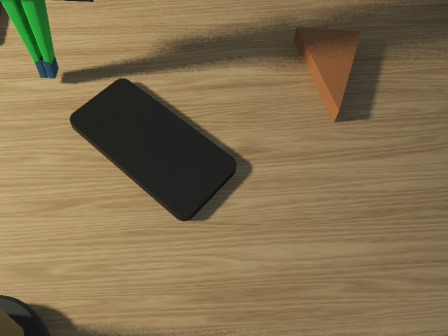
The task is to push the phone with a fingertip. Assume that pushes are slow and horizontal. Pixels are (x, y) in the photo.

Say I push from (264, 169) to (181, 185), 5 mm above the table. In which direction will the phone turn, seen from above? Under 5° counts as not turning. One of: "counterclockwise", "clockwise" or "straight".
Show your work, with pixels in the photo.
In the photo, it goes mostly left.
The center of mass is at (150, 142).
The push's line passes below the center of mass.
Pushing left, below the center of mass, turns it clockwise.
Answer: clockwise
